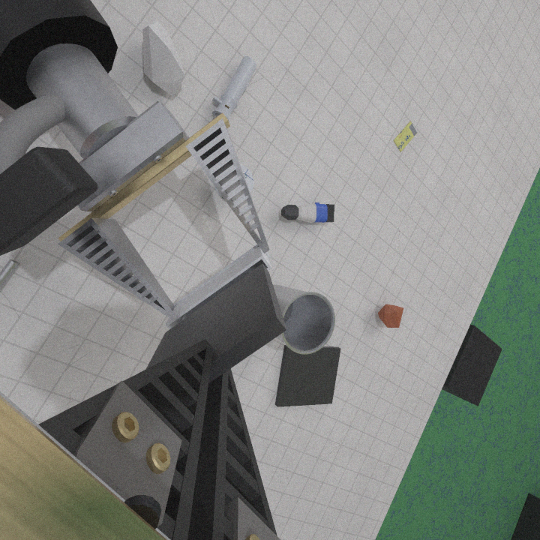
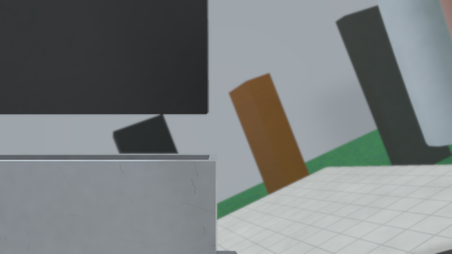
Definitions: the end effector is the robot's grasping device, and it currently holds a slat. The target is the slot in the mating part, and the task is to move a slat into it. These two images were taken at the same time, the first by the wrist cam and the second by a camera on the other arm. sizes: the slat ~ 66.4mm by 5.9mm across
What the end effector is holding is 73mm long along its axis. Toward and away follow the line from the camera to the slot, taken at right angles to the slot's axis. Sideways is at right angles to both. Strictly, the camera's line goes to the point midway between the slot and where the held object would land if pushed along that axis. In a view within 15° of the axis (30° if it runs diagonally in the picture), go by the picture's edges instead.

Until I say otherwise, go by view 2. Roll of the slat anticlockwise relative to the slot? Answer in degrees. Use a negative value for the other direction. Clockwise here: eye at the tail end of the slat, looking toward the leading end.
0
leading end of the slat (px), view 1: (216, 302)
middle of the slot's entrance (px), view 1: (217, 296)
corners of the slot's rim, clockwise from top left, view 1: (168, 325), (261, 259), (268, 267), (175, 332)
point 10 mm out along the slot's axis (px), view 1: (216, 302)
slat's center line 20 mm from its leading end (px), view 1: (213, 316)
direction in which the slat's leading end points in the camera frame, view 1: [-0.08, -0.25, 0.97]
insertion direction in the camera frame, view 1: [-0.08, -0.25, 0.97]
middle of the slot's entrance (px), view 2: (56, 157)
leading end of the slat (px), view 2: (55, 113)
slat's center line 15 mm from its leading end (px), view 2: (52, 43)
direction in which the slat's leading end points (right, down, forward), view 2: [0.00, 1.00, 0.08]
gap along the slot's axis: 9.6 mm
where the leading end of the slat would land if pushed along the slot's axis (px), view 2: (56, 157)
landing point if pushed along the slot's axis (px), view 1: (217, 296)
